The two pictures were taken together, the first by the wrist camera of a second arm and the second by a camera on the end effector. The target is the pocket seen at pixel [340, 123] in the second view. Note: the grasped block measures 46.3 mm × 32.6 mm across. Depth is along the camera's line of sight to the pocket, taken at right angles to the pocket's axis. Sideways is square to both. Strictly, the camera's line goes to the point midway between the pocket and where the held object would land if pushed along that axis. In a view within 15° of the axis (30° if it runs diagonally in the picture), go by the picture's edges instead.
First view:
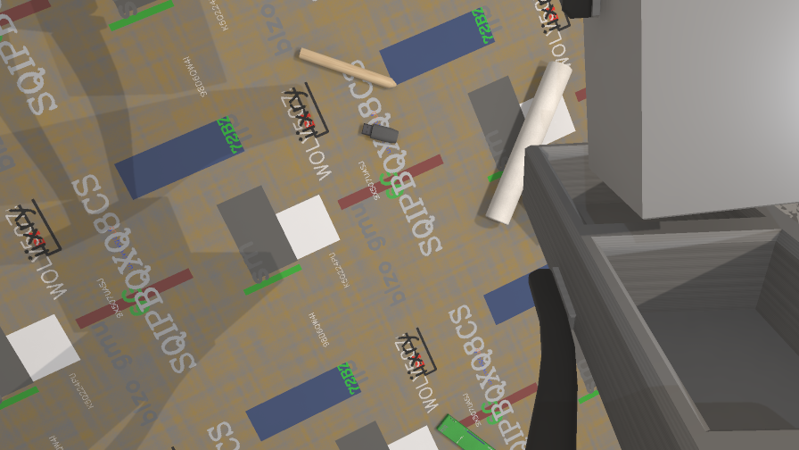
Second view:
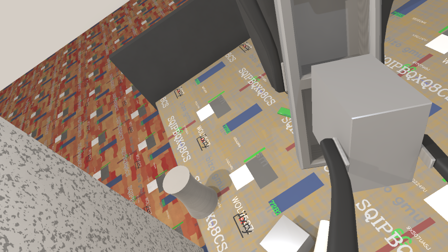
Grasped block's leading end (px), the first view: (679, 183)
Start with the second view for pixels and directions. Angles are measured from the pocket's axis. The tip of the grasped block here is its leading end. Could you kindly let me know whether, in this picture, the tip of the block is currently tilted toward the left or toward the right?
The tip is tilted toward the left.
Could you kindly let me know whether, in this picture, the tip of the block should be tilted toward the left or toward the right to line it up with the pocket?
The tip should be tilted toward the right.
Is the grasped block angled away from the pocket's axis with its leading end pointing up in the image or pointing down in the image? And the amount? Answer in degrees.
7.2° up
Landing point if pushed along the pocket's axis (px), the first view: (673, 211)
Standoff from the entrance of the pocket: 8.0 mm
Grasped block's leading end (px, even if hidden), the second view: (338, 95)
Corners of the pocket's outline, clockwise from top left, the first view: (545, 148), (665, 142), (753, 213), (589, 220)
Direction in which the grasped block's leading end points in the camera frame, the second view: [-0.07, -0.57, 0.82]
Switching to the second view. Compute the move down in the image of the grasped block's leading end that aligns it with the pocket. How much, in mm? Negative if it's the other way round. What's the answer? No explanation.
23.0
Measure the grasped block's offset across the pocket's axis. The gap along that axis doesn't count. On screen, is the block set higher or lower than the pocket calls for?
higher
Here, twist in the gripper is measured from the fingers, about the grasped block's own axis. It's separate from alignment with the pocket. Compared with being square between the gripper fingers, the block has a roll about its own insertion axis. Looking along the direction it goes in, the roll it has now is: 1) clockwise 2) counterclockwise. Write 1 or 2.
2
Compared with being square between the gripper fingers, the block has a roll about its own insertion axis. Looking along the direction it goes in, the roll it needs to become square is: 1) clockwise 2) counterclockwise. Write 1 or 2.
1
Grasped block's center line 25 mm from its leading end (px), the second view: (357, 118)
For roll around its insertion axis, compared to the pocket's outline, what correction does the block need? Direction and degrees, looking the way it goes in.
Counterclockwise 2.3°
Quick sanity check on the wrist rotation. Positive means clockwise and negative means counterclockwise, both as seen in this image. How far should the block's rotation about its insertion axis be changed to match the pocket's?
-2.3°
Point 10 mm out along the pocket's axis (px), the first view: (637, 143)
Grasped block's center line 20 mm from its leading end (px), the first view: (680, 101)
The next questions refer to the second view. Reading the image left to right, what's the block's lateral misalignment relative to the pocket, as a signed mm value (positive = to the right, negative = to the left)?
-7.3 mm
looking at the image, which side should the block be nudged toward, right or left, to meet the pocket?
right
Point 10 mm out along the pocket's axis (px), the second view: (345, 131)
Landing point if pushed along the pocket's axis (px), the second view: (335, 90)
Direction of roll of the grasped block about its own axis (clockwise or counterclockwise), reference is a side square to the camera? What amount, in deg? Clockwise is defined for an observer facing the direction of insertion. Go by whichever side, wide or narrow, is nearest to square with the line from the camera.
31.7° clockwise
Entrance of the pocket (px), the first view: (632, 176)
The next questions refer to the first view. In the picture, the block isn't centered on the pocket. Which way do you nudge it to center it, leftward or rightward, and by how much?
Leftward, 11.5 mm
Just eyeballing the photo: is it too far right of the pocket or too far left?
It's too far right.
